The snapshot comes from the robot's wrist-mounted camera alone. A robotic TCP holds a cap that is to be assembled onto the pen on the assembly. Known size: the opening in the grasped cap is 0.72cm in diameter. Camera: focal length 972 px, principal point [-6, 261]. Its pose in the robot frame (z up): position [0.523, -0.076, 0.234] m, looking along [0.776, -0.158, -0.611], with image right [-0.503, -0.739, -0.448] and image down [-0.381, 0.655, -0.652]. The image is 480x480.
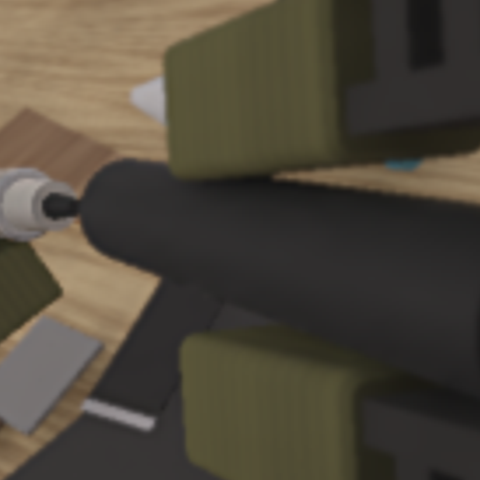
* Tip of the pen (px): [76, 207]
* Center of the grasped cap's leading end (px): [125, 209]
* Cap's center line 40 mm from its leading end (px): [436, 287]
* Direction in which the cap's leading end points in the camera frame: [-0.30, -0.16, 0.94]
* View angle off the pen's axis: 20°
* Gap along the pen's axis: 12.0 mm
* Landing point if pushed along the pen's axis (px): [80, 207]

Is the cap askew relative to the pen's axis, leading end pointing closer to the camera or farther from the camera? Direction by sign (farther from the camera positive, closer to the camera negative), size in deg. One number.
-2

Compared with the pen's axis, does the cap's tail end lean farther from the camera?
Yes

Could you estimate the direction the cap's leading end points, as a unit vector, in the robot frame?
[0.94, -0.03, -0.34]

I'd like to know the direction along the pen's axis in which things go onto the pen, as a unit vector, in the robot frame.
[0.91, 0.00, -0.42]

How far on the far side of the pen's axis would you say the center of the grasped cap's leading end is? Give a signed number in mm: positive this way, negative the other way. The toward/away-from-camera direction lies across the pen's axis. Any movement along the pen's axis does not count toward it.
0.4

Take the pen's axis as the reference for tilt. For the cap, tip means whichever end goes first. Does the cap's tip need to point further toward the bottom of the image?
Yes

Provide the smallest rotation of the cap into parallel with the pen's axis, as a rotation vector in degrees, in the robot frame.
[1, 5, 2]
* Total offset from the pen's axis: 0.4 mm
